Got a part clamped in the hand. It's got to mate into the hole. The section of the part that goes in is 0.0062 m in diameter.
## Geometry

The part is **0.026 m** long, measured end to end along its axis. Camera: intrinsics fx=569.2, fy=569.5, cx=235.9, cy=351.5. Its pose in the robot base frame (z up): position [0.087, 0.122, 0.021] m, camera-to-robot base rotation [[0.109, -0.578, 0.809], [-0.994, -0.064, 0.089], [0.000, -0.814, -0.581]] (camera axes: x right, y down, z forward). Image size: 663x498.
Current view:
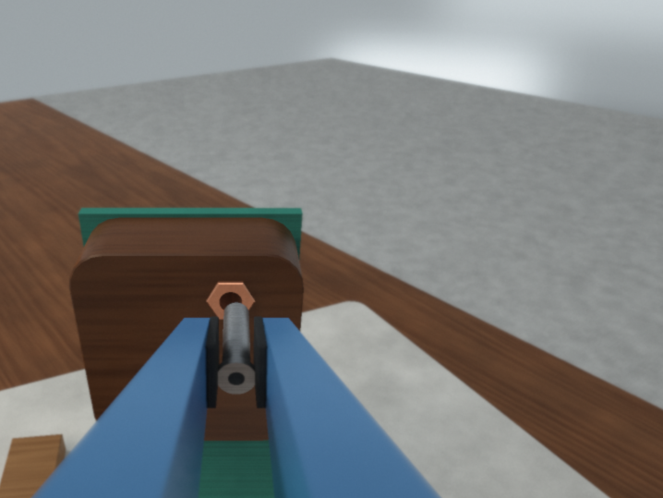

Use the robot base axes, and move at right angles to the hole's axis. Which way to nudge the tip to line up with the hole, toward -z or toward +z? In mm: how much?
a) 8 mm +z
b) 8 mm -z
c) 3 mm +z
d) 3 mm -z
b
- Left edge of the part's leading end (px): [223, 313]
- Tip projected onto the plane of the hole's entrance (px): [236, 277]
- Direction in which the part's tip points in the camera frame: [0.00, -0.58, 0.81]
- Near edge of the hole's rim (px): [230, 292]
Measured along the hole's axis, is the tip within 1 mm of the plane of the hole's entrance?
No
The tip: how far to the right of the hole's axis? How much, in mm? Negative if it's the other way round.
2
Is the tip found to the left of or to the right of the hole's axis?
Right
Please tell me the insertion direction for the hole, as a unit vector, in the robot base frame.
[0.99, 0.11, 0.00]
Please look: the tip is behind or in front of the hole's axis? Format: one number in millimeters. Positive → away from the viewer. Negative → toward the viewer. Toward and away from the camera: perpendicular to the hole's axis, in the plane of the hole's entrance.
-8
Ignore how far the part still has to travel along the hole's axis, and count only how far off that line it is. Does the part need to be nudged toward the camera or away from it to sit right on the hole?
Away from it
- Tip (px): [236, 313]
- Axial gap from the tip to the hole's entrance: 18 mm
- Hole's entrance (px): [230, 302]
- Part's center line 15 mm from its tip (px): [236, 348]
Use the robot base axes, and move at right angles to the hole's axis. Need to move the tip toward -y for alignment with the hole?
No
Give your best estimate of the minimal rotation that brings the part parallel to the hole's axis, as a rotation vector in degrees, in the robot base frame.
[0, 0, 0]
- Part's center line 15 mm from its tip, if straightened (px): [236, 348]
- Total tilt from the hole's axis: 0 degrees
